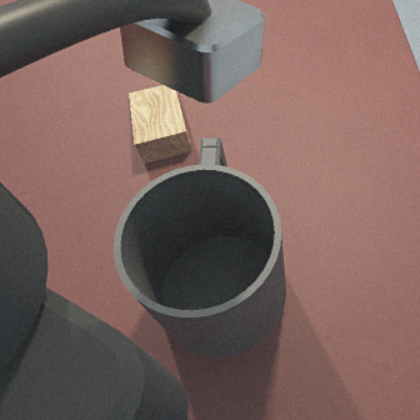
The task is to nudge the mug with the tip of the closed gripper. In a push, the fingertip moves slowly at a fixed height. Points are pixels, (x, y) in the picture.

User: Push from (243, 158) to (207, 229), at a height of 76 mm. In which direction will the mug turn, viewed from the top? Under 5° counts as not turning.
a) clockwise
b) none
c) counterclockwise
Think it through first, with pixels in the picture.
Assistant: In the picture, it goes mostly down.
The center of mass is at (214, 262). Projected to the push's height, it's at (204, 237).
The push's line passes through the center of mass.
Pushing down, through the center of mass, slides it with almost no turn.
Answer: b
